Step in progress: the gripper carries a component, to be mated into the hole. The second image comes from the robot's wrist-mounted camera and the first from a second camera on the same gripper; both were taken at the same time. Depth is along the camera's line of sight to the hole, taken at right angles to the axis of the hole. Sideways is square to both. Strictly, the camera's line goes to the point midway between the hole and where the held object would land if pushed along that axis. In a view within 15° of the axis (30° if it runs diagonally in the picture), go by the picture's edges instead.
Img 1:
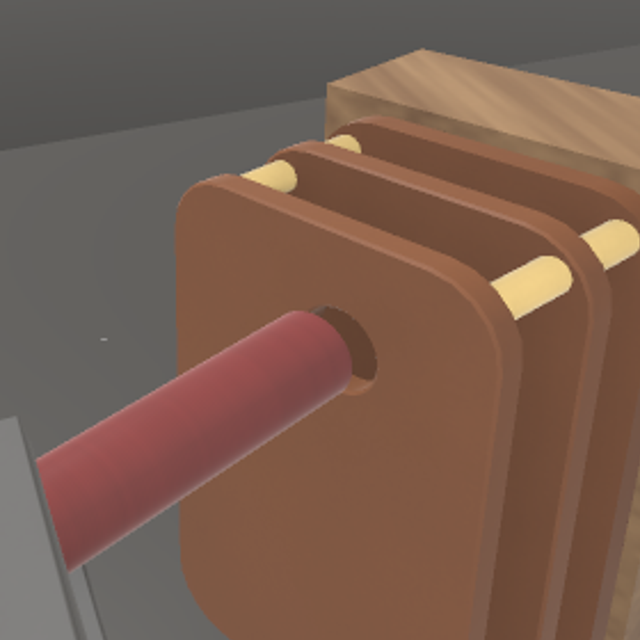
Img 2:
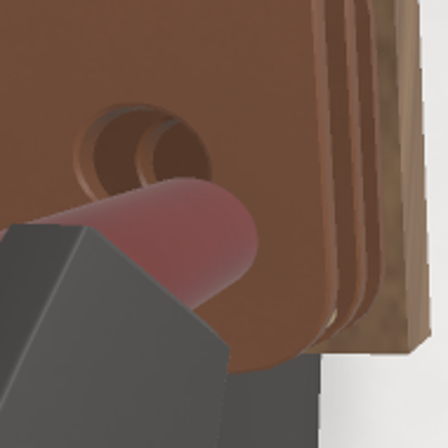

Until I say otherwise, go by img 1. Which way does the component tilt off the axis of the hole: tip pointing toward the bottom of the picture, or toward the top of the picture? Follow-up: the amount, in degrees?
3.4° up
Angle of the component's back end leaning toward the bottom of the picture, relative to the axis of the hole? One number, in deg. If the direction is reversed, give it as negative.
3.4
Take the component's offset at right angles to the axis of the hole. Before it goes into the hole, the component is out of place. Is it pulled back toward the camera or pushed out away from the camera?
Pulled back
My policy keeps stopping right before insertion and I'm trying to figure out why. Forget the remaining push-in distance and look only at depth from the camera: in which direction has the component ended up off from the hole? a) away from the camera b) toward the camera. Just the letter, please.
b
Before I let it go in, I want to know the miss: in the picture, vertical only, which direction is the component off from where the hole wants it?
Up
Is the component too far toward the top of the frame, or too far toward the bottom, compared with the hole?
Too far toward the top
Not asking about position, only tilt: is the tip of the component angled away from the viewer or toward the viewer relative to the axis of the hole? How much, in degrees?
4.9° away
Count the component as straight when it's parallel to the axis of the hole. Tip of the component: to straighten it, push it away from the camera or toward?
Toward
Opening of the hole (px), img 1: [337, 350]
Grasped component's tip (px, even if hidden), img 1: [319, 348]
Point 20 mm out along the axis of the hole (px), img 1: [224, 407]
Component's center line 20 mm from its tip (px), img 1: [208, 417]
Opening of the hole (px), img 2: [143, 164]
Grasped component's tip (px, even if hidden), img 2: [199, 232]
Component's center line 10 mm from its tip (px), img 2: [166, 247]
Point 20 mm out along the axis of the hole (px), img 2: [59, 160]
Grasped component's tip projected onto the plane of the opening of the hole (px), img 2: [232, 228]
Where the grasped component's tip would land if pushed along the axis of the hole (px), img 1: [381, 317]
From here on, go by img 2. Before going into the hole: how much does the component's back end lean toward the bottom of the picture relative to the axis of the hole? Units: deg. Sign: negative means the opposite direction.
5.9
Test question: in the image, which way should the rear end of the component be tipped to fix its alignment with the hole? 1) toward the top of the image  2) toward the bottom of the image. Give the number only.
1
